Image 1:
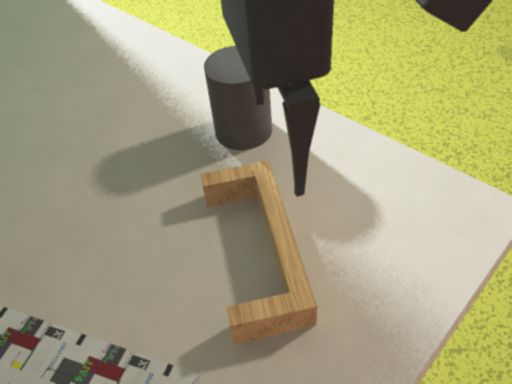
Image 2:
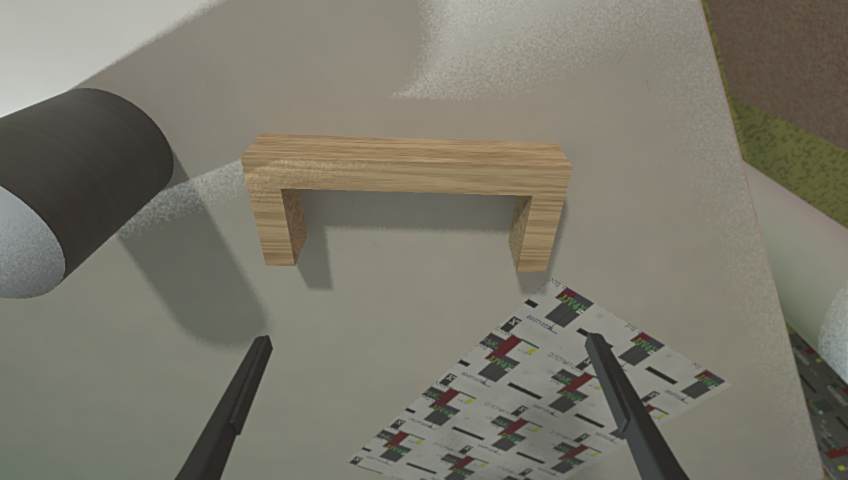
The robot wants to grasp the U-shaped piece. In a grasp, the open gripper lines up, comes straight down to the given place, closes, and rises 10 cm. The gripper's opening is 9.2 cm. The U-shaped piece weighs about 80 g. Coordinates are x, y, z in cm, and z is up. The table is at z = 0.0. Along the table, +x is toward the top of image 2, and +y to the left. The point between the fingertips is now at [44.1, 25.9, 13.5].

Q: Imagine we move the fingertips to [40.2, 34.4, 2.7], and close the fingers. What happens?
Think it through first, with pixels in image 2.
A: Open fingertips: [193, 240] and [357, 239]
Their height above the table: 2.7 cm
Way in: clear.
The fingers overlap it by 0.4 cm from their tips.
Width at the pads: 1.6 cm
Once gripped, the pads press on it head-on.
Weight: about 80 g
Center of mass: [408, 185], 7.9 cm horizontally from the middle of where it's gripped
The pads can hold that.
Answer: It's held firmly, and lifts cleanly.

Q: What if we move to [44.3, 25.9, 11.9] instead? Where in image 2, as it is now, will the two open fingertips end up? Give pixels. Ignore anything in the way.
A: [285, 299] and [570, 296]

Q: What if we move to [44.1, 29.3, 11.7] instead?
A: [185, 298] and [464, 295]

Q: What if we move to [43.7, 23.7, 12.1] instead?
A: [353, 317] and [636, 314]
